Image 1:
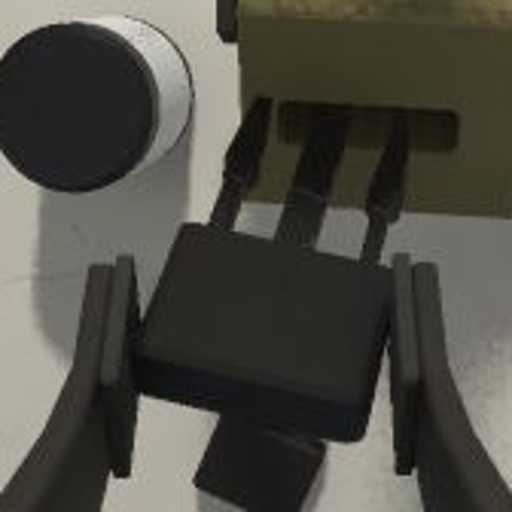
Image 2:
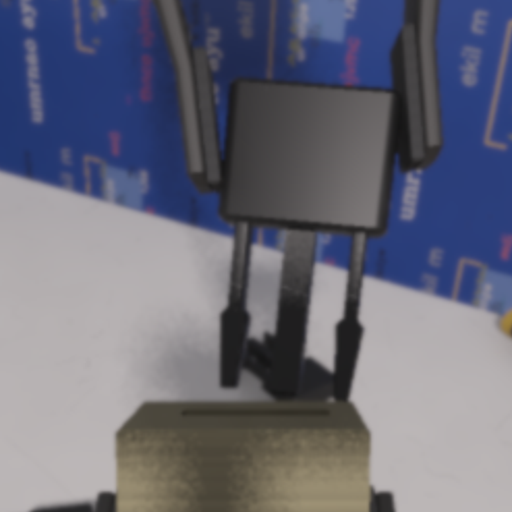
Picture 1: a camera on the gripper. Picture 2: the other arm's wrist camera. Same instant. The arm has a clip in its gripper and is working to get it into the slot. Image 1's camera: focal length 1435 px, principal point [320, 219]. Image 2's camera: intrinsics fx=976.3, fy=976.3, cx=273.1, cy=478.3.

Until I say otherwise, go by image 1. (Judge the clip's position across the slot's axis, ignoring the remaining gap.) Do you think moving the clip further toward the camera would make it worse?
Yes
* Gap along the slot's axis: 4 mm
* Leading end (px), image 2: [285, 393]
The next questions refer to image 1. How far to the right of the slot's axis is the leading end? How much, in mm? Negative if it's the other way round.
-5
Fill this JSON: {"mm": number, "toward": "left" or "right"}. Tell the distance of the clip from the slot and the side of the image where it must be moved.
{"mm": 5, "toward": "right"}
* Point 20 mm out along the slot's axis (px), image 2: [255, 299]
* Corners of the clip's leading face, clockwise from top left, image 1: [256, 94], [411, 129], [404, 162], [252, 127]
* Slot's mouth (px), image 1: [367, 127]
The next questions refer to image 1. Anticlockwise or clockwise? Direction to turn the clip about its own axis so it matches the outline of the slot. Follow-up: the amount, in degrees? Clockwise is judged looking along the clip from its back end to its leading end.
7° anticlockwise
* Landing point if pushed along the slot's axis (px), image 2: [285, 414]
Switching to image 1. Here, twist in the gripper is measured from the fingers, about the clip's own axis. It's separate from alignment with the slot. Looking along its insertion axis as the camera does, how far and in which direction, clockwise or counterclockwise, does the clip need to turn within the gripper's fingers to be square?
It needs to turn 7° counterclockwise in the fingers.
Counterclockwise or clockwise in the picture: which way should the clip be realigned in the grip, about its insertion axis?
counterclockwise
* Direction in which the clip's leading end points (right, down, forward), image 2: [-0.10, 0.98, 0.15]
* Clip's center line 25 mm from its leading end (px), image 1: [294, 245]
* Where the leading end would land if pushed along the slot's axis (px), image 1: [332, 114]
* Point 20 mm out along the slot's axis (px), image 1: [357, 211]
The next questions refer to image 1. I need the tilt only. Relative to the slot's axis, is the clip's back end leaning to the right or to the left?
Left
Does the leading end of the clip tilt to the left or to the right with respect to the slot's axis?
Right
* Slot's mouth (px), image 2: [256, 412]
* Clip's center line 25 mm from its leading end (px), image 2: [300, 250]
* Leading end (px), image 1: [330, 128]
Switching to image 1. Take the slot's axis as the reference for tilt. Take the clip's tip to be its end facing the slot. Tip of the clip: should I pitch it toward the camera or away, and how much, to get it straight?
Away, 4°
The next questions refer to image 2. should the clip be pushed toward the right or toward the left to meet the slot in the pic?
toward the left
